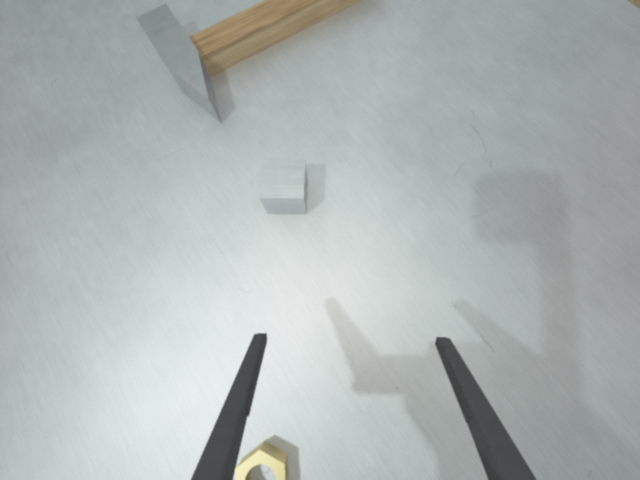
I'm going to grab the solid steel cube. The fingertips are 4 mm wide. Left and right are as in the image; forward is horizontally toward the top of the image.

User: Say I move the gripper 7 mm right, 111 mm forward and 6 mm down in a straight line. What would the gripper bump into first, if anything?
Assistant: Nothing
